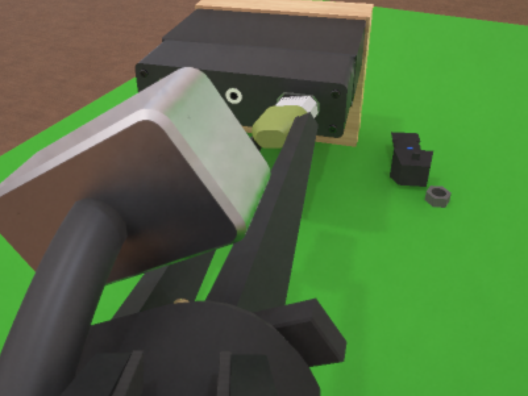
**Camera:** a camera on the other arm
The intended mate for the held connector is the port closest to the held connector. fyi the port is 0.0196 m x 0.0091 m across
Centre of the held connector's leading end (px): [297, 105]
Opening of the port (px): [298, 103]
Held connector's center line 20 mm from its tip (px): [285, 121]
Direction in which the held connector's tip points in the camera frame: [0.37, -0.40, 0.84]
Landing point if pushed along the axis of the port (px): [300, 97]
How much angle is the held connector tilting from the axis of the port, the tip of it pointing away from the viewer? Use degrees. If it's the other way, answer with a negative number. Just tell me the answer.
3
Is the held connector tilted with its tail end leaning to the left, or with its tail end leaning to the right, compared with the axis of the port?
Left
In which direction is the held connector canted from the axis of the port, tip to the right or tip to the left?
Right
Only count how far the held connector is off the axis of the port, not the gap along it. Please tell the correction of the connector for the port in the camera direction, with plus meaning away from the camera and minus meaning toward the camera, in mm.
+4 mm
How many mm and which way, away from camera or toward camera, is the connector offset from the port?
4 mm toward the camera.
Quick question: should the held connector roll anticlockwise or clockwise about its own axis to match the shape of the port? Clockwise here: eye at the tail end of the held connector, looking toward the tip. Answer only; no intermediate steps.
Clockwise
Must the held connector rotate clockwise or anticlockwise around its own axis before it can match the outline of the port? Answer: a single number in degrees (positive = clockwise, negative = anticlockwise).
12
